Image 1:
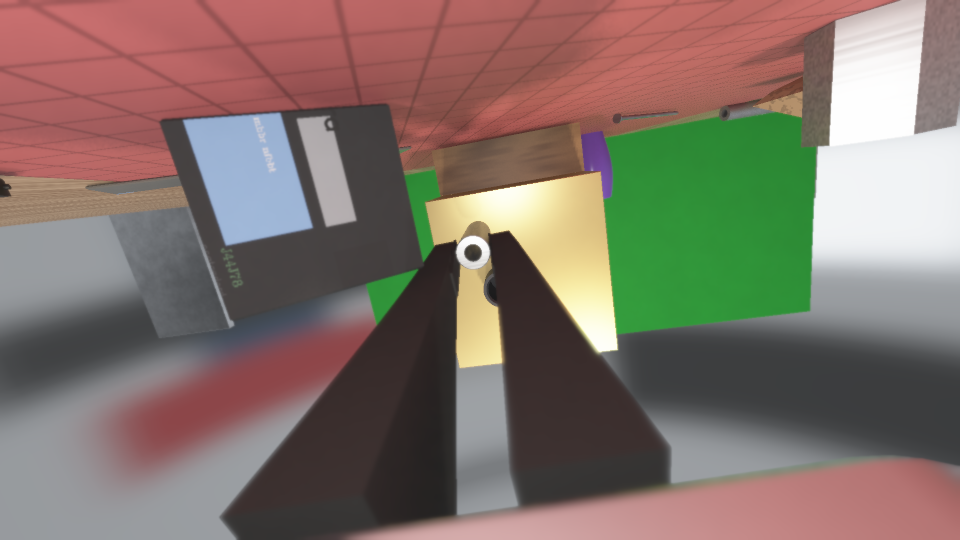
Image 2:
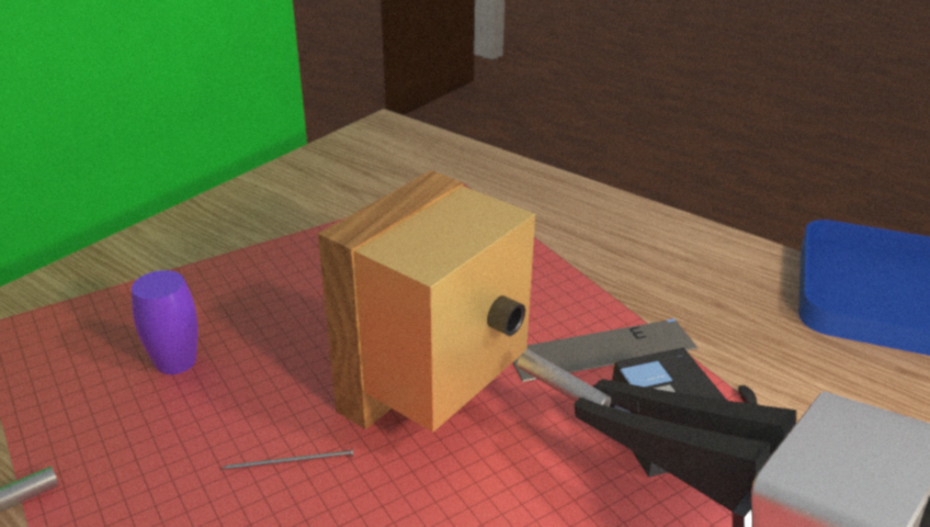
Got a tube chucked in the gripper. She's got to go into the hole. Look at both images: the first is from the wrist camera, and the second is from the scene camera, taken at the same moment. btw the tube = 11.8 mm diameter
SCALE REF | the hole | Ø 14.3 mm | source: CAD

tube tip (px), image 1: (478, 233)
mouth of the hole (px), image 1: (502, 289)
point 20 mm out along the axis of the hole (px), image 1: (501, 303)
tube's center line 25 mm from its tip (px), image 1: (476, 240)
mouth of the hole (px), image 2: (515, 320)
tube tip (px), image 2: (523, 358)
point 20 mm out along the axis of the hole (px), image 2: (546, 334)
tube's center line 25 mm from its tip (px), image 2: (559, 379)
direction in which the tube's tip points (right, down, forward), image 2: [-0.75, -0.40, 0.53]
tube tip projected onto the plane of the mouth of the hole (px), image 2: (520, 357)
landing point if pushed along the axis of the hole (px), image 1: (478, 232)
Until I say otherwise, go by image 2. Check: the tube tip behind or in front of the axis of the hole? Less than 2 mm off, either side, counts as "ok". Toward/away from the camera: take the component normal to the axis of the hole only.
behind
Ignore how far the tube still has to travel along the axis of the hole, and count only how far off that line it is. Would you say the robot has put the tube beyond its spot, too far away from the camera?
Yes
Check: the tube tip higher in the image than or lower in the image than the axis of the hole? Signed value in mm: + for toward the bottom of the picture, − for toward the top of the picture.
17
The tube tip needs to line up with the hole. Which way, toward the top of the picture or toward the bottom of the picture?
up
